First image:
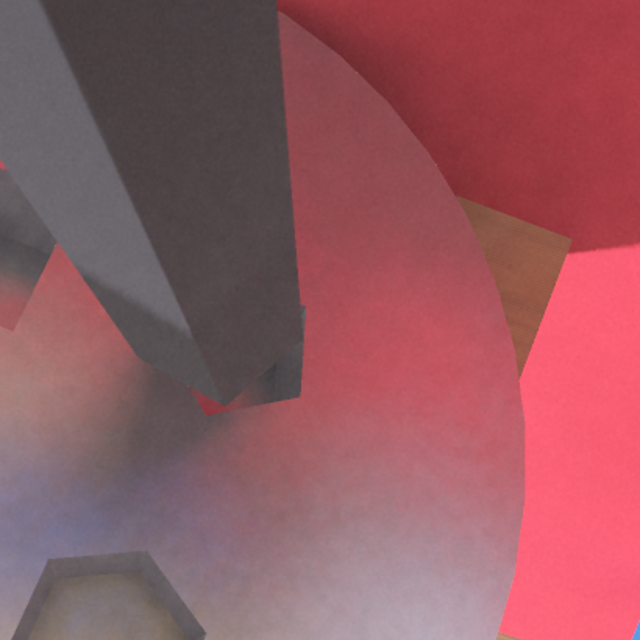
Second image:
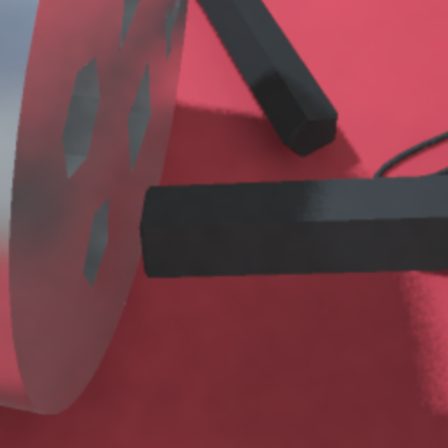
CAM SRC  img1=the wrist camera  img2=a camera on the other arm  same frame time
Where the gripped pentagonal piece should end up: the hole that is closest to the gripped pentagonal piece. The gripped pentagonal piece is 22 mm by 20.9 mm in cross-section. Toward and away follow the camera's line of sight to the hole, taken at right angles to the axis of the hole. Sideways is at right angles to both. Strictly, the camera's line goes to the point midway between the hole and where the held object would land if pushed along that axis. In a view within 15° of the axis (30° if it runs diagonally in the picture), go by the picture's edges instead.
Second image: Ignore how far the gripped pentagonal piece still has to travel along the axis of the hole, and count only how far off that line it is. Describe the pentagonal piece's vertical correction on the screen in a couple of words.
Move it down

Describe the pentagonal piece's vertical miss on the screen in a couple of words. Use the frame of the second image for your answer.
Too far up

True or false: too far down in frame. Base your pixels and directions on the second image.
False

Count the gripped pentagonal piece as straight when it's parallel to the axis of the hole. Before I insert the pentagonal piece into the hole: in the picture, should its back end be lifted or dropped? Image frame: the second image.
Dropped
